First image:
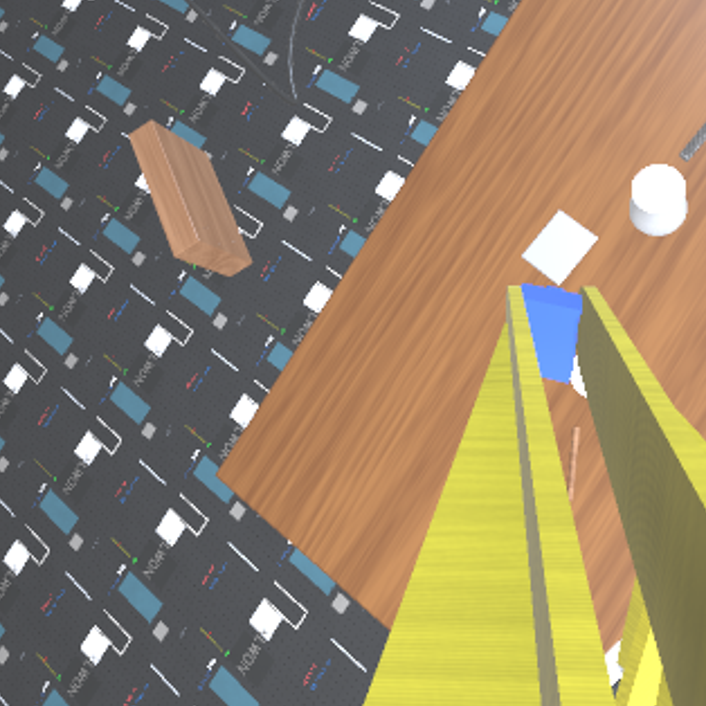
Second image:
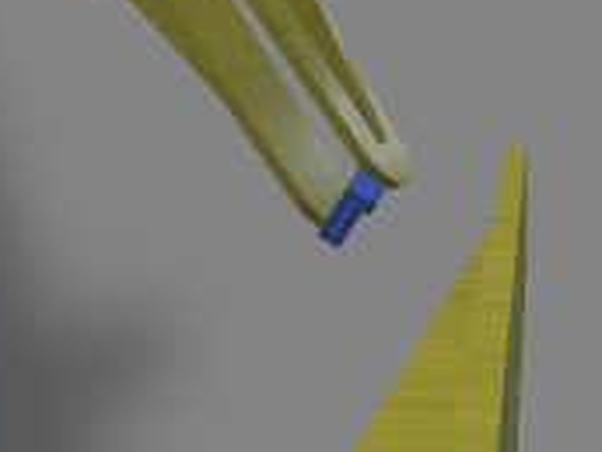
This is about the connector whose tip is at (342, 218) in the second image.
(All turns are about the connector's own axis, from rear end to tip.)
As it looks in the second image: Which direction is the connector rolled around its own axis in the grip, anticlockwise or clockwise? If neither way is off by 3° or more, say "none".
Anticlockwise
